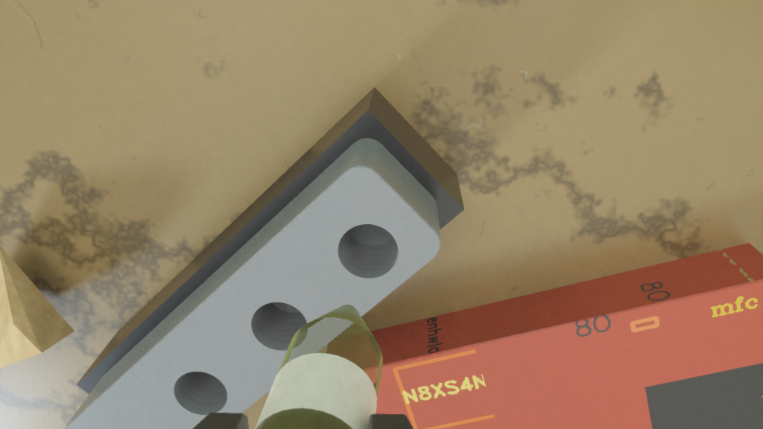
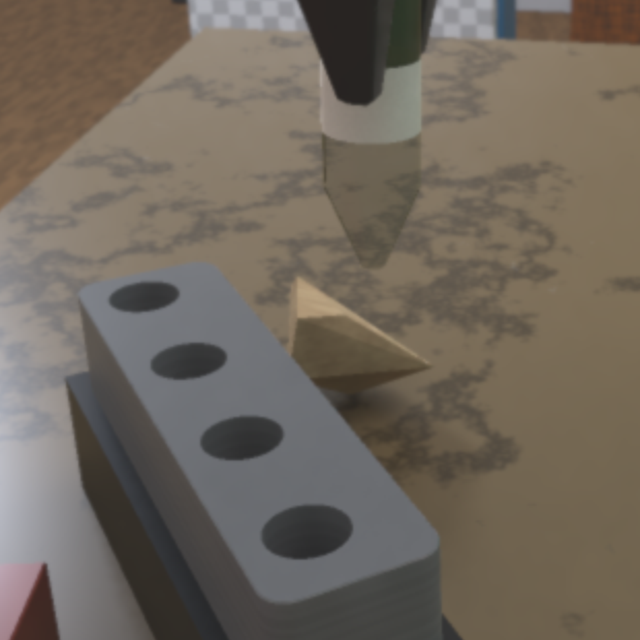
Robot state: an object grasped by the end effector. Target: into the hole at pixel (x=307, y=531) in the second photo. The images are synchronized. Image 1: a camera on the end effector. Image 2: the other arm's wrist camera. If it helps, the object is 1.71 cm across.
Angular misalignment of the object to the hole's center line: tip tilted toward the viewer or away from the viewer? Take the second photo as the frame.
toward
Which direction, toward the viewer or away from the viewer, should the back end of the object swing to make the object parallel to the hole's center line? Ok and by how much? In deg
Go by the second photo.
2 deg toward
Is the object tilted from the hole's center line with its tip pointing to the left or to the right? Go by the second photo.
left
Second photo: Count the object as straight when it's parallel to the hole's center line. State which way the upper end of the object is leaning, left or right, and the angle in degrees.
Right, 2 degrees
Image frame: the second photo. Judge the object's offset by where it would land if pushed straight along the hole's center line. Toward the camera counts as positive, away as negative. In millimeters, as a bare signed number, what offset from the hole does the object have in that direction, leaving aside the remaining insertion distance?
7
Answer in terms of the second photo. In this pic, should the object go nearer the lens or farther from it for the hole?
Farther
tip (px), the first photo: (347, 313)
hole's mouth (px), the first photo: (368, 251)
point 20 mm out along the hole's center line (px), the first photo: (363, 283)
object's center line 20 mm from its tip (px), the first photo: (330, 374)
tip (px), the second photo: (373, 265)
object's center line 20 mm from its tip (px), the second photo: (372, 161)
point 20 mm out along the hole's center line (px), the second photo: (301, 448)
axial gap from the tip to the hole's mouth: 62 mm
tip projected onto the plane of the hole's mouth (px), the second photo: (385, 543)
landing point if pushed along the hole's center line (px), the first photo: (367, 200)
